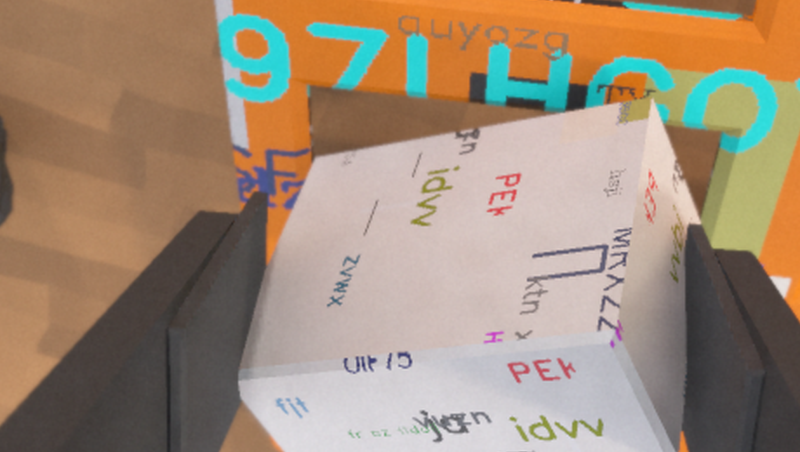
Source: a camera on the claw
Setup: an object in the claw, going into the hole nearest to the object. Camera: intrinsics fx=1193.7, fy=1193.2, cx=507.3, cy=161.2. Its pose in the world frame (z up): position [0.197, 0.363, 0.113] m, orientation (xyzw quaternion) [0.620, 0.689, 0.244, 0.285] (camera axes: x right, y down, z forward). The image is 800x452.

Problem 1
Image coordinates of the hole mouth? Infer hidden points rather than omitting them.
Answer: (506, 192)
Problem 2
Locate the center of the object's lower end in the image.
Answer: (506, 185)
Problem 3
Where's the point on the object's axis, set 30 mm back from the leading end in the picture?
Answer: (459, 360)
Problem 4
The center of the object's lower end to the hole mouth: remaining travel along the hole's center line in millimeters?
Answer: 3 mm
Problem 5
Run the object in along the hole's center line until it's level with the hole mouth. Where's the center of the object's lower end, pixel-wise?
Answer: (508, 172)
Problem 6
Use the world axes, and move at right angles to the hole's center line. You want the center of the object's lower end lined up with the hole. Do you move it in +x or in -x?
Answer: +x
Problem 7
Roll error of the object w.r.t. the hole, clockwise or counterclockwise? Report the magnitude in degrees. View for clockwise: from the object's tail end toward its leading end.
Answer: Counterclockwise, 26°
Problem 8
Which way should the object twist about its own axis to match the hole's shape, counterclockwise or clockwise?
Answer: Clockwise
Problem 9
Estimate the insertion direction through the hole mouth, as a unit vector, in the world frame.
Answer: [0.00, 0.00, -1.00]
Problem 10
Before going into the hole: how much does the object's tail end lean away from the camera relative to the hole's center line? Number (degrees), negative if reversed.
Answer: 0
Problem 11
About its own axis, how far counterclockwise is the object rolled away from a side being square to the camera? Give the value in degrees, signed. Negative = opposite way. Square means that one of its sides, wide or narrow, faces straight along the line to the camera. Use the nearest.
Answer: 32
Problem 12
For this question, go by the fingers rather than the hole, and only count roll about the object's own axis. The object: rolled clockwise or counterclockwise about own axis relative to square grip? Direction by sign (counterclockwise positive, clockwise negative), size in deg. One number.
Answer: 26
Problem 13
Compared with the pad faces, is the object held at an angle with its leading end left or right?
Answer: Right
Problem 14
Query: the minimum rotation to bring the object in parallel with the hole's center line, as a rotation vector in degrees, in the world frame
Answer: [-5, 0, 0]
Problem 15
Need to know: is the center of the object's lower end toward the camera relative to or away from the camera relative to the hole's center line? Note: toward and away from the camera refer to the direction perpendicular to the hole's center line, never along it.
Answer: Toward
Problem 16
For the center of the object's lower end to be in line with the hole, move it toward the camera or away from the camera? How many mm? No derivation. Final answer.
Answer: Away, 4 mm
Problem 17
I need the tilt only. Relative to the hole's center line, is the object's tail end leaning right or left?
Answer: Left
